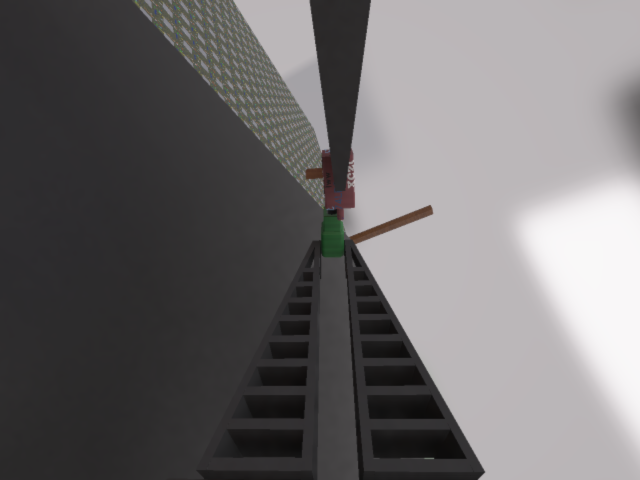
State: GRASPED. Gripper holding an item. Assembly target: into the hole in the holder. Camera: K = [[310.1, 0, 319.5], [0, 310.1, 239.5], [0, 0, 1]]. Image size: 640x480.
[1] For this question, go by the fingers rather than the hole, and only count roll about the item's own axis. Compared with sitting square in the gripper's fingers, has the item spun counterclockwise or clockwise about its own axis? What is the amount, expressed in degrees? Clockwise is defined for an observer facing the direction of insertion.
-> Unclear from this view: probably between 22.0° clockwise and 7.0° counterclockwise. A closer look or another angle would help.
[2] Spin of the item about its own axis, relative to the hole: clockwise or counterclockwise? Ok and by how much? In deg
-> Unclear from this view: probably between 7.0° clockwise and 22.0° counterclockwise. I'd look again from closer, or from another side.
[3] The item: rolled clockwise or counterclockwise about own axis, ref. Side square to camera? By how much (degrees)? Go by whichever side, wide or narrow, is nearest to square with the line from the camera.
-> Hard to tell from this view: probably between 18.0° clockwise and 12.0° counterclockwise. A closer look or another angle would help.
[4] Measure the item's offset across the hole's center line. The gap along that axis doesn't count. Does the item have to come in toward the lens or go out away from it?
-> out
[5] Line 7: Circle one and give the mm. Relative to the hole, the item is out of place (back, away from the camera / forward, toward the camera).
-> Forward, toward the camera, 8.8 mm
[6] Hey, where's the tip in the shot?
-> [340, 217]
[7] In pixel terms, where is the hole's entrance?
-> [331, 210]
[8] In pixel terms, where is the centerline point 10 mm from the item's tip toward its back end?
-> [339, 197]
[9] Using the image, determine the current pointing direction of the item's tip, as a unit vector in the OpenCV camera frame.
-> [0.08, 0.89, 0.45]
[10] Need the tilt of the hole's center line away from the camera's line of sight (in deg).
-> 66.2°
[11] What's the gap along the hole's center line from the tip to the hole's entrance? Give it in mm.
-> 0.3 mm
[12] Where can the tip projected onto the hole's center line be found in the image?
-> [331, 210]
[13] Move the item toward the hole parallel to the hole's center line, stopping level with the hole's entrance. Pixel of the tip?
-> [340, 217]
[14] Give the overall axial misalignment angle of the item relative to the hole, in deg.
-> 3.1°
